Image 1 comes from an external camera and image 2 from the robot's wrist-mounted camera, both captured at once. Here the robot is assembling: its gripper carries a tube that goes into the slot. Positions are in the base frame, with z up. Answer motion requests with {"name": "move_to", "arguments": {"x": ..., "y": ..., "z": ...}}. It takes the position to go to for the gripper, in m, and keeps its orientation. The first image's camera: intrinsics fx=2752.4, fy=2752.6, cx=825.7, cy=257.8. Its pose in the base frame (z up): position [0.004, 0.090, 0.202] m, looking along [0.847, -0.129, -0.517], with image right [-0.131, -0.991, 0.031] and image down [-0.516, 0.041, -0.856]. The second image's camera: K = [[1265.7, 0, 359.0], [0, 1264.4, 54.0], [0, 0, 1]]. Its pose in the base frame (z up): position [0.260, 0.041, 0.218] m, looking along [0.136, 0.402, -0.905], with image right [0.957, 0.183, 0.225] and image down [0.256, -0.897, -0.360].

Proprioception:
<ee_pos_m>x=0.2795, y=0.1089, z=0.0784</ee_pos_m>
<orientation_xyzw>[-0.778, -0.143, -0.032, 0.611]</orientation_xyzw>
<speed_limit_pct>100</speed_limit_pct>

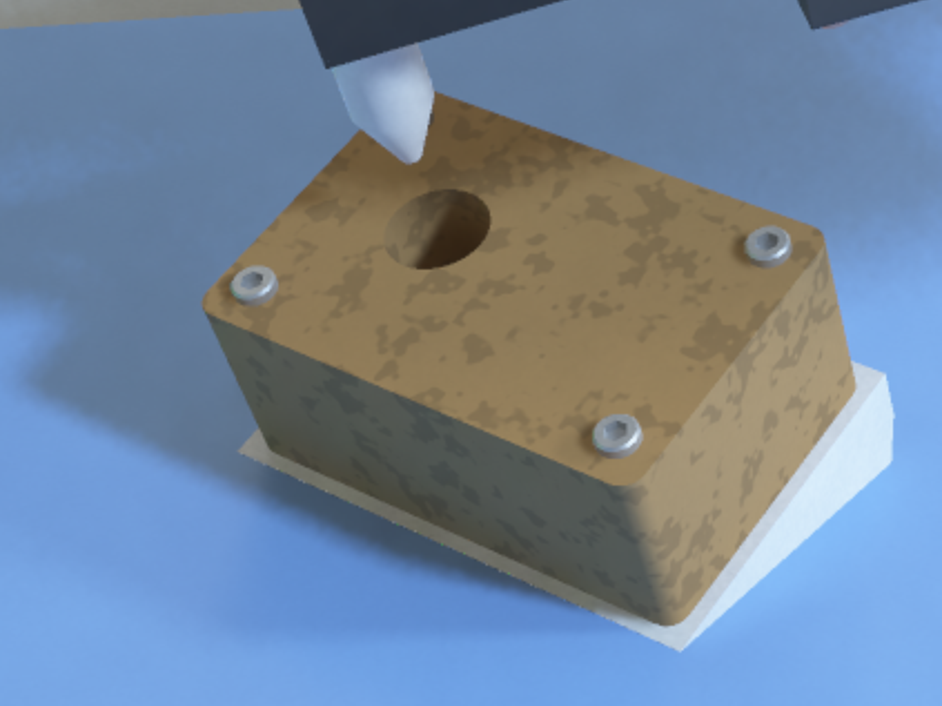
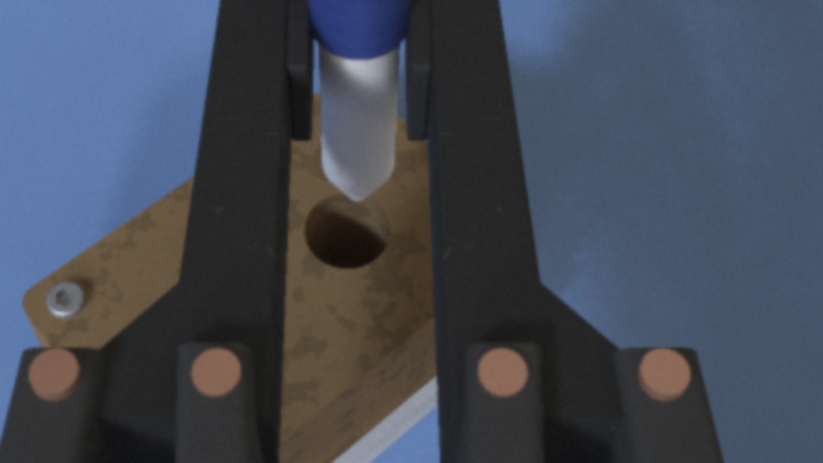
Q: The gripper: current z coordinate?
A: 0.0784

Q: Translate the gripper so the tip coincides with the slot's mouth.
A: {"name": "move_to", "arguments": {"x": 0.2808, "y": 0.1063, "z": 0.0676}}

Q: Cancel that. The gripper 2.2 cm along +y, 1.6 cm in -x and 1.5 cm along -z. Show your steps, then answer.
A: Now at x=0.2795, y=0.1089, z=0.0784
Move by x=-0.0160, y=0.0220, z=-0.0150
x: 0.2795 - 0.0160 = 0.2635
y: 0.1089 + 0.0220 = 0.1309
z: 0.0784 - 0.0150 = 0.0634
So: {"name": "move_to", "arguments": {"x": 0.2635, "y": 0.1309, "z": 0.0634}}
